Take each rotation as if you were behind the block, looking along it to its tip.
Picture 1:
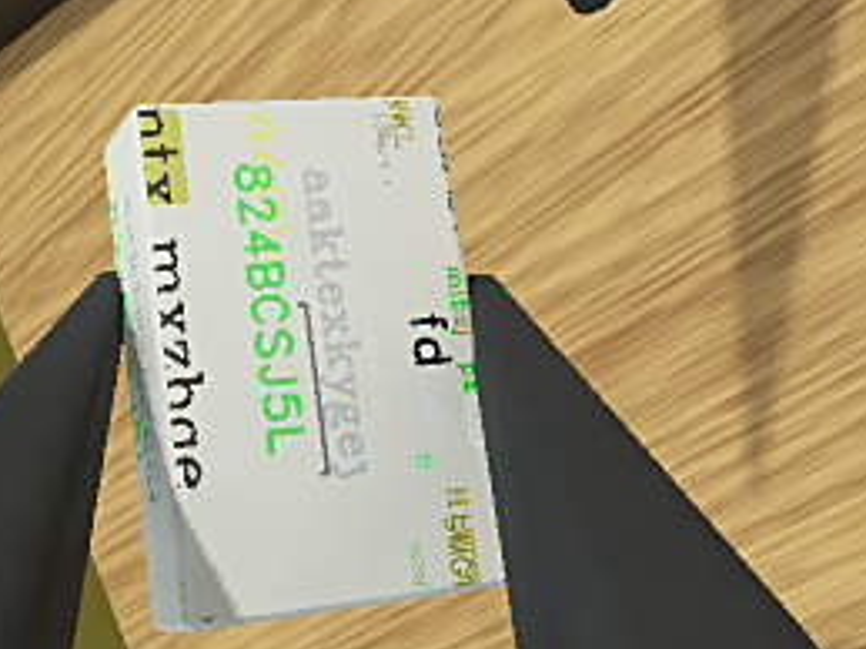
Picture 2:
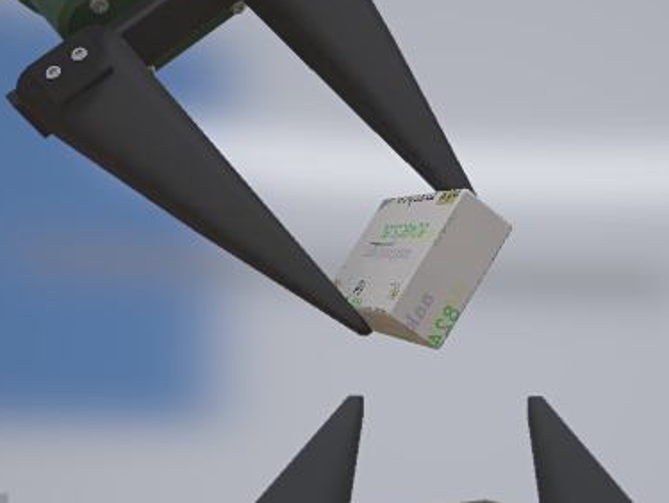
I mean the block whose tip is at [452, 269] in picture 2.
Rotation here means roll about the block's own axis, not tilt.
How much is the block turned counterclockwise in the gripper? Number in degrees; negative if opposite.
-18
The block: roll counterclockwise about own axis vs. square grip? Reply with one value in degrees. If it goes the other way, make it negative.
-18
